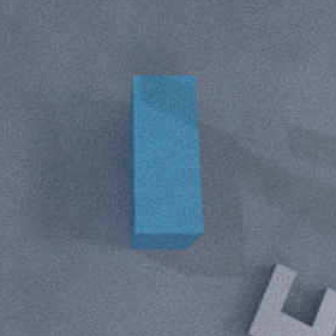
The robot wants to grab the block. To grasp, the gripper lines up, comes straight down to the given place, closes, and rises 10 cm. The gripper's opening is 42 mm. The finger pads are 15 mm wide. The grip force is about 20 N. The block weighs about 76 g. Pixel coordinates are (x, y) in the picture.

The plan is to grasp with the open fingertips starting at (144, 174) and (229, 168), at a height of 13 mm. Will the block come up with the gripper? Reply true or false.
false
